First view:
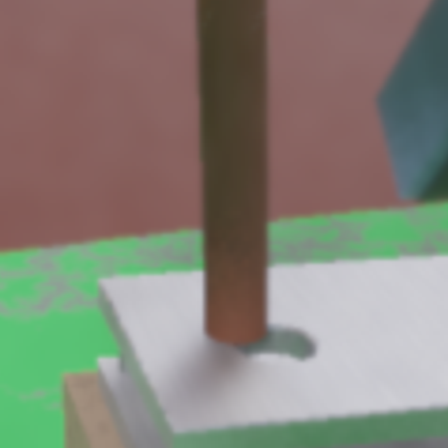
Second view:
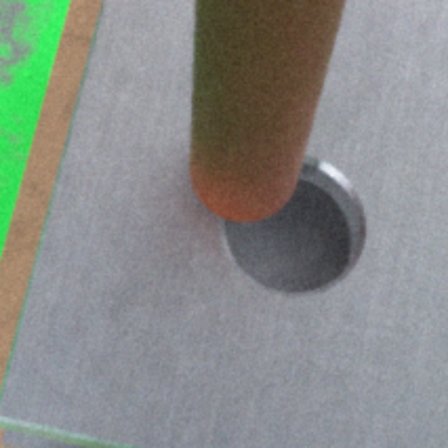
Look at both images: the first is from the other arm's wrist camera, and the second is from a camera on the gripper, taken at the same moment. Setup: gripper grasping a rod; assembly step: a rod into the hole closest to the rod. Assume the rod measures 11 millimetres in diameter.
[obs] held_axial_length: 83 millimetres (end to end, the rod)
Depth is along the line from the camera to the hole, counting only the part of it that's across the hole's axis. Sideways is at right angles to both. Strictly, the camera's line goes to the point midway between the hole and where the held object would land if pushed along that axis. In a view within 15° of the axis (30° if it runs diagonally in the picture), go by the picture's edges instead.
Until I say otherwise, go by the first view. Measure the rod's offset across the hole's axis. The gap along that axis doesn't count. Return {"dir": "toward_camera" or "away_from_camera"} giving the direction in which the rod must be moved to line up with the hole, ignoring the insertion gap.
{"dir": "toward_camera"}
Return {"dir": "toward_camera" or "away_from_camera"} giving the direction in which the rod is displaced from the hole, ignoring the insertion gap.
{"dir": "away_from_camera"}
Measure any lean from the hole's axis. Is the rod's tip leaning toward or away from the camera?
It's leaning away from the camera.
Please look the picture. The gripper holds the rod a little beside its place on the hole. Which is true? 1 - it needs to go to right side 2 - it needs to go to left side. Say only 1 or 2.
1
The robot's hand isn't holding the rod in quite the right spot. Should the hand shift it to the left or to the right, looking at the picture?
It should shift it to the right.
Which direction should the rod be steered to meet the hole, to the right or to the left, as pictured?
It should be steered to the right.
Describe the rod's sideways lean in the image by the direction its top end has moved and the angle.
Left, 3°
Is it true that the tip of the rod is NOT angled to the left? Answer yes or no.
yes
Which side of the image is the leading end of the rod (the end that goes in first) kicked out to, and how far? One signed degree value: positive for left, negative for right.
-3°
